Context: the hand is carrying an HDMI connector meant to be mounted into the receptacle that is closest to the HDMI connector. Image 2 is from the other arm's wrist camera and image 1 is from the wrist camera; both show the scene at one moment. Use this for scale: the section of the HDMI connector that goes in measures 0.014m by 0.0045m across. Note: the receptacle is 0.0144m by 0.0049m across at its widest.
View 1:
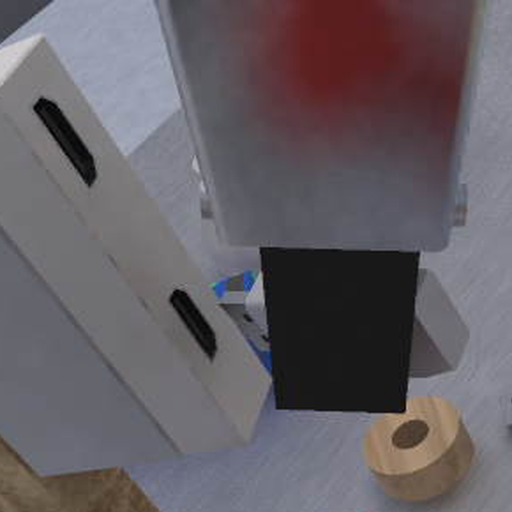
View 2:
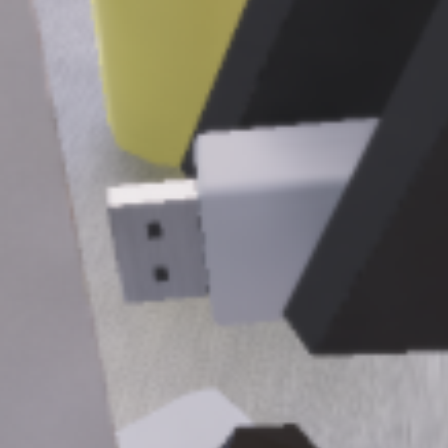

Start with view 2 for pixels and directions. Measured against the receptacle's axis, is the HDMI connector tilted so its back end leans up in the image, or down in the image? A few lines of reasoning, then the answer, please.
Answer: Leading end at (115,241)
20 mm back along its center line: (311,222)
If it were straight, that would be at (300,194)
The difference has a component of 28.7 px down in the image
At about 9.53 px/mm, that's 28.7 / 9.53 = 3.0 mm
Its back end leans asin(3.0 / 20) = 9° that way, so its leading end points up in the image
=> down

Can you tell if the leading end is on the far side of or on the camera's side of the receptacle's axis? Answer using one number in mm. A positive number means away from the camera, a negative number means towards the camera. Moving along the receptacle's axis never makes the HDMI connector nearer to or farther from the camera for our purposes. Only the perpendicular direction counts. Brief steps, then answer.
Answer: View 2: leading end at (115,241), receptacle at (71,237)
View 1: leading end at (244,318), receptacle at (195,321)
Let g be the gap along the axis, d the offset away from view 2's camera, and s the offset downward in view 2
s ≈ 1.4 mm
In view 2 it looks 4.1 mm out along the axis: 1.0 g - 0.07 d = 4.1
In view 1 it looks 8.7 mm out along the axis: 0.82 g + 0.57 d + 0.02 s = 8.7
Solving: g = 4.7 mm, d = 8.5 mm
=> 8.5

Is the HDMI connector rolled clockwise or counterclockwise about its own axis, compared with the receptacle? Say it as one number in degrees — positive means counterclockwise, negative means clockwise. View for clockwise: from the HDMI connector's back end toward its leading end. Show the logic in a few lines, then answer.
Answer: Across its leading end, its midline runs from (106,190) to (123,288)
Matched to the receptacle, that would run from (106,183) to (123,295)
So it's rolled about 9° counterclockwise
=> 9

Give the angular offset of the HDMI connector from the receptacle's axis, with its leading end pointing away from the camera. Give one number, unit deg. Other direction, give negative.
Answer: 11
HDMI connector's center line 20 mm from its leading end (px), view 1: (332,319)
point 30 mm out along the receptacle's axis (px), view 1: (346,290)
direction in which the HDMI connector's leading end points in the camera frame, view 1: [-0.80, -0.08, 0.59]
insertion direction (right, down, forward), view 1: [-0.88, 0.12, 0.46]
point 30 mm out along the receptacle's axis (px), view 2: (365,164)
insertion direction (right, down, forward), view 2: [-0.93, 0.22, -0.28]
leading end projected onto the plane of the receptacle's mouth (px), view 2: (68,252)
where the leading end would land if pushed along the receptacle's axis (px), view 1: (222,322)
